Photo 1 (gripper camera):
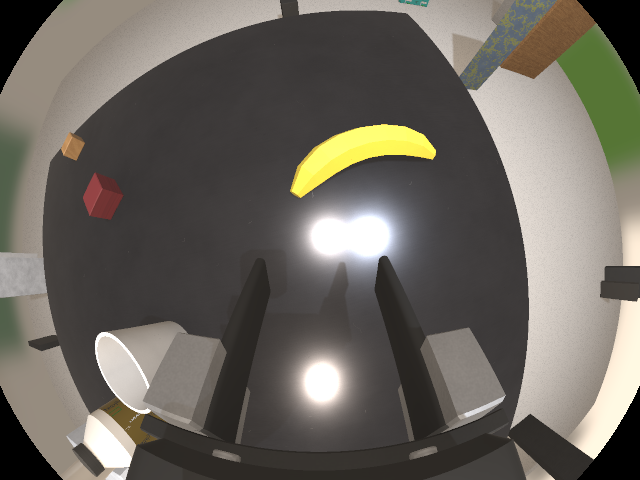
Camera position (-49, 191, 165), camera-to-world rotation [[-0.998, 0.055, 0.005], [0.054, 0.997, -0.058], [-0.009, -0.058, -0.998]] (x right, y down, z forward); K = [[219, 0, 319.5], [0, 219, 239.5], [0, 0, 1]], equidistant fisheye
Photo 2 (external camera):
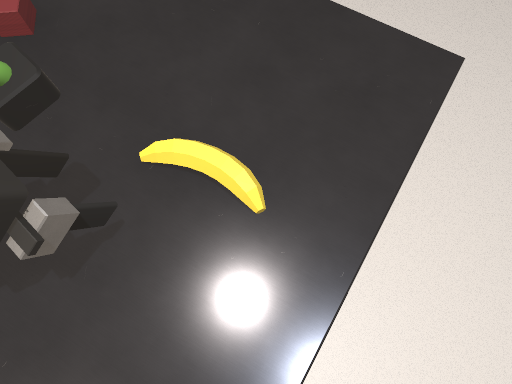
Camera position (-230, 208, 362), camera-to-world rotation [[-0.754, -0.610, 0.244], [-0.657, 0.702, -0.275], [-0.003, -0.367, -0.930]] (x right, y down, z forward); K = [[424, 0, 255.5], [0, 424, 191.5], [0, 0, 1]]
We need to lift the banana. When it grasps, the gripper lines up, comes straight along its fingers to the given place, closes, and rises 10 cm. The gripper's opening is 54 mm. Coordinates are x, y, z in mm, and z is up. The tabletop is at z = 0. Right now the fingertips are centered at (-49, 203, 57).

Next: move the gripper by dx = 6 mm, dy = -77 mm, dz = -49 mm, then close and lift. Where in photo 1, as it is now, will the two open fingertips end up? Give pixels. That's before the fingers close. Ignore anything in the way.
(273, 168) and (343, 165)

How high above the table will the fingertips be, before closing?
8 mm

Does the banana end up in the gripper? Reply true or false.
false

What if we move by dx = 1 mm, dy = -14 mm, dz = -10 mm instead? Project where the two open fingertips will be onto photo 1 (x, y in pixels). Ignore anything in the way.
(269, 248) and (368, 246)

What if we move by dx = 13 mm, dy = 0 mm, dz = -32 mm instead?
(260, 272) and (343, 271)
